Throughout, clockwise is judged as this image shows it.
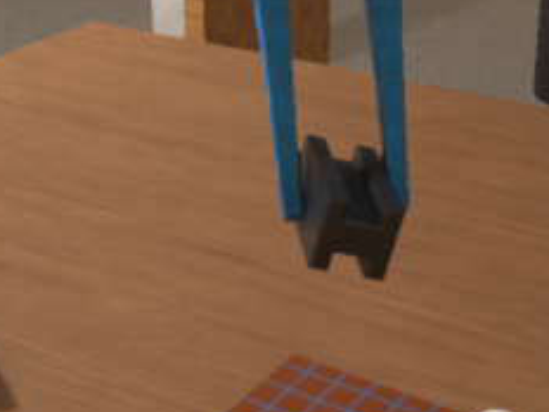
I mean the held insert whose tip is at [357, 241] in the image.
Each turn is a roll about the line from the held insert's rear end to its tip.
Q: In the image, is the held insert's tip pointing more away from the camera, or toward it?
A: Toward
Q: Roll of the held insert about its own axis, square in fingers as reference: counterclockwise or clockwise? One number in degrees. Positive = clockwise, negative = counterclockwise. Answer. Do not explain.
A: 15
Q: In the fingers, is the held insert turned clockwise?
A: Yes
